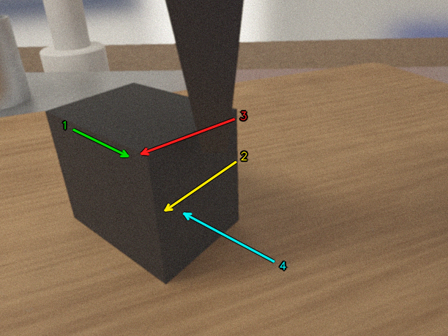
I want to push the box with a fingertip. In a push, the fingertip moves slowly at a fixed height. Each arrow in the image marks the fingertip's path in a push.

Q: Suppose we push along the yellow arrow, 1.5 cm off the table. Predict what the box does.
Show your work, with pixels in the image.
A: The push goes from (235, 162) to (165, 210).
In the image, it goes mostly left.
The center of mass is at (147, 168). Projected to the push's height, it's at (151, 196).
The push's line passes below the center of mass.
Pushing left, below the center of mass, turns it clockwise.
Answer: It slides, and turns clockwise by about 50° (seen from above).
